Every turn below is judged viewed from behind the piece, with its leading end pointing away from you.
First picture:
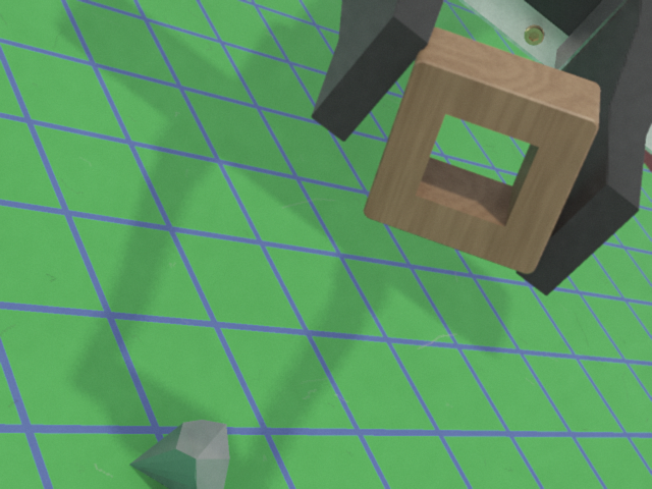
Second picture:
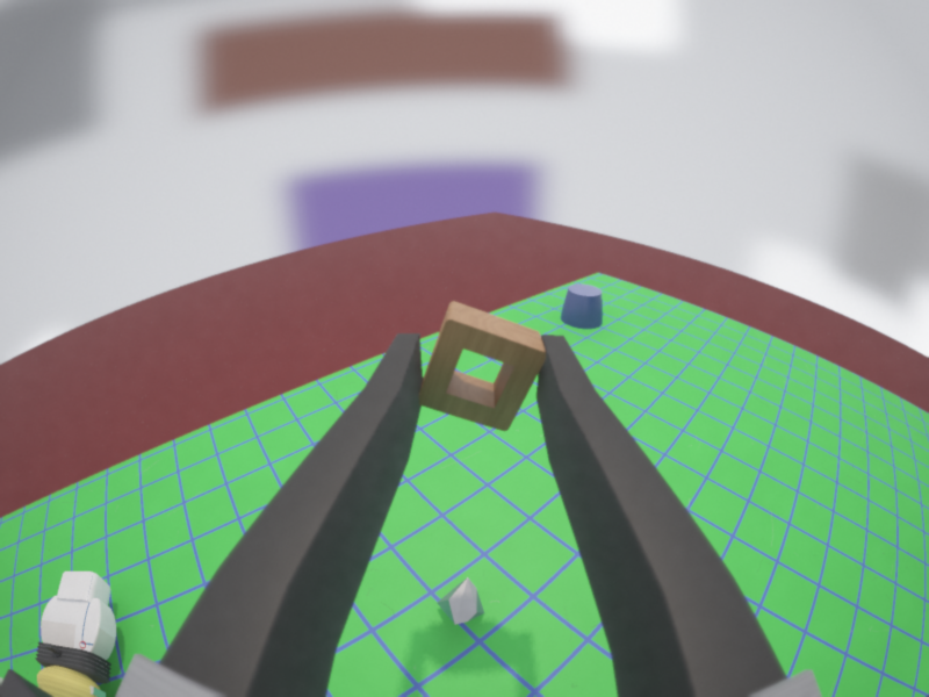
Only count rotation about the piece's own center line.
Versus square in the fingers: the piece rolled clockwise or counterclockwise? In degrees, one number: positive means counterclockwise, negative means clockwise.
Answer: -20.1
